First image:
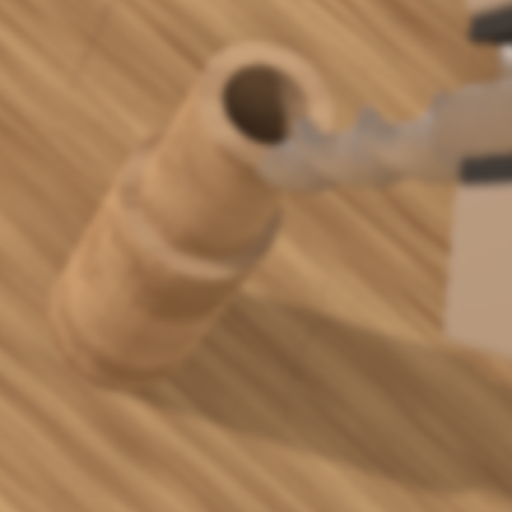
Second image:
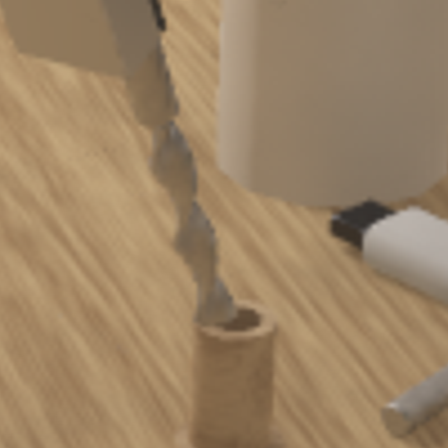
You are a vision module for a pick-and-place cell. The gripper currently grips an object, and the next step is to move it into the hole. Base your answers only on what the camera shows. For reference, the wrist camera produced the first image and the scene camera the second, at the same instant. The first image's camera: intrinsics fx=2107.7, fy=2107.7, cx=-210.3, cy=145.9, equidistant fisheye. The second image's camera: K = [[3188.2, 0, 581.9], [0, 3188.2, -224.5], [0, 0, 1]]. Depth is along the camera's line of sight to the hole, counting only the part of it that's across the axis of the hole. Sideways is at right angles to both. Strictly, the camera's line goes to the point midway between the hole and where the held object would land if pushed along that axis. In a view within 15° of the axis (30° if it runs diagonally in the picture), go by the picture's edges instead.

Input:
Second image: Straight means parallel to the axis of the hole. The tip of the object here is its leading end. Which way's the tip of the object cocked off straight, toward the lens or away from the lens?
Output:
Away
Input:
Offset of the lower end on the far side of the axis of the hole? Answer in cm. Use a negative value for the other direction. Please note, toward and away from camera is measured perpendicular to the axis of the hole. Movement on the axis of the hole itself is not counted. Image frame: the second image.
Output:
-0.7
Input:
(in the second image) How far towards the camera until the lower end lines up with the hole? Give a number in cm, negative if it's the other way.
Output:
-0.7
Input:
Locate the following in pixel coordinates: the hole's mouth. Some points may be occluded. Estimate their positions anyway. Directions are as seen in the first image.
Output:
(266, 104)
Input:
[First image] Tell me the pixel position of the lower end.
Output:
(289, 157)
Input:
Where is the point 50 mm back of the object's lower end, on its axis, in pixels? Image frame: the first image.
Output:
(499, 130)
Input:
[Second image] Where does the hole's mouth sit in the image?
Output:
(235, 318)
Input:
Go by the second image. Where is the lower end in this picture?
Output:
(216, 317)
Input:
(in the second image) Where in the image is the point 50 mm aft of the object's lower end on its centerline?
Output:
(150, 89)
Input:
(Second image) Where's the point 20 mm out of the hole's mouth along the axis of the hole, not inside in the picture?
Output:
(240, 204)
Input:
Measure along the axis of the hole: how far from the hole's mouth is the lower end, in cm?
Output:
0.4 cm
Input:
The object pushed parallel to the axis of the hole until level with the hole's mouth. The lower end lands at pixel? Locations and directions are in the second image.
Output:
(215, 337)
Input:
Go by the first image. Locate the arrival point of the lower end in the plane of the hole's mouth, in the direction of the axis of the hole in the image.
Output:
(277, 173)
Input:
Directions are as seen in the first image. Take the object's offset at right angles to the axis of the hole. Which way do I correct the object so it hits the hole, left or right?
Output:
left
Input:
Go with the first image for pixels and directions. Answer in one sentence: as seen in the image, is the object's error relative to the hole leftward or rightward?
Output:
Its error is rightward.
